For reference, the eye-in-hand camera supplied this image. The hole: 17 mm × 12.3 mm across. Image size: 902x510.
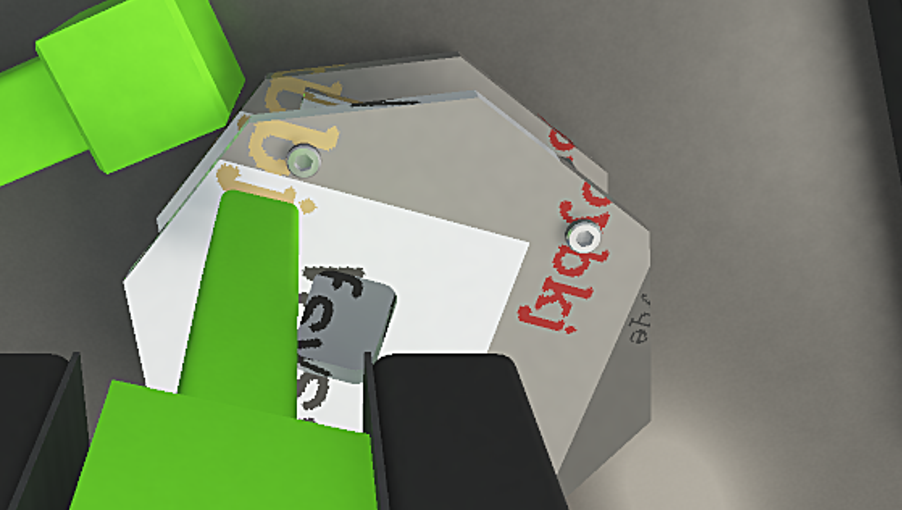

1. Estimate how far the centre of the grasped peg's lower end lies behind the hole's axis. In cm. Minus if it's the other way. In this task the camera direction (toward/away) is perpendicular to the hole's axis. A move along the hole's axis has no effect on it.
-1.49
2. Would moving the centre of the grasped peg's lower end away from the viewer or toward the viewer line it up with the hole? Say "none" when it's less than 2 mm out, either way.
away
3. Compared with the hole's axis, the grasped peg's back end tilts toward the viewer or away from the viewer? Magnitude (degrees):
away, 1°
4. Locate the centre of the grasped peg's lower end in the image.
[249, 246]
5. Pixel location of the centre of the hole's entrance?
[343, 328]
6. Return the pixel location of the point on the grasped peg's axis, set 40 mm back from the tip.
[224, 452]
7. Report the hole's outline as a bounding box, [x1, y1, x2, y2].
[286, 265, 401, 388]
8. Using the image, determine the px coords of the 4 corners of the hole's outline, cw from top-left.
[317, 265], [401, 288], [367, 388], [286, 366]
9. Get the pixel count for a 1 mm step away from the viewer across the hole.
6.2
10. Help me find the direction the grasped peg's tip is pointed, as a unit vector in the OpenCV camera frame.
[0.00, -0.37, 0.93]
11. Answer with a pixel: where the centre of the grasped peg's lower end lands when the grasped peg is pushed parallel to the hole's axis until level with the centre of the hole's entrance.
[256, 220]
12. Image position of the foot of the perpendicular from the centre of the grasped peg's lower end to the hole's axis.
[342, 360]
